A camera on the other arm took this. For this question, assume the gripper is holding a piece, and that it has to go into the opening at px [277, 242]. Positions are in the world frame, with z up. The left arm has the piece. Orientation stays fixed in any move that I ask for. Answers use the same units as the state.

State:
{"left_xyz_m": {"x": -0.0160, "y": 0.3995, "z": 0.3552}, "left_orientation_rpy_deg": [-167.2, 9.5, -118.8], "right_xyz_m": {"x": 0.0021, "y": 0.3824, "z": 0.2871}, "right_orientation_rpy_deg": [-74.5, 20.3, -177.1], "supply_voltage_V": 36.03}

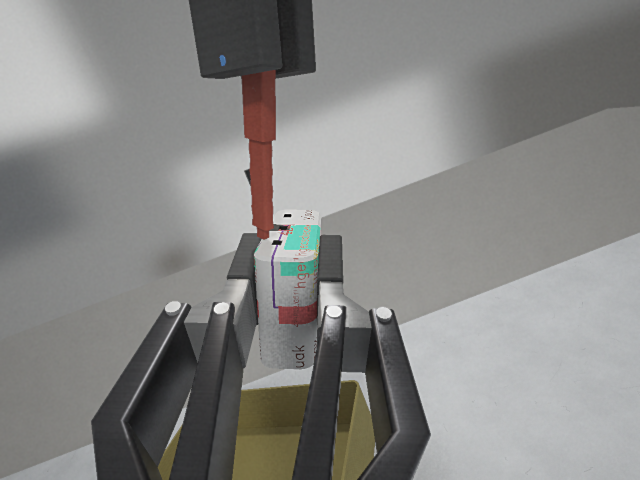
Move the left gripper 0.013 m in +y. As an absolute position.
{"x": -0.0160, "y": 0.4125, "z": 0.3552}
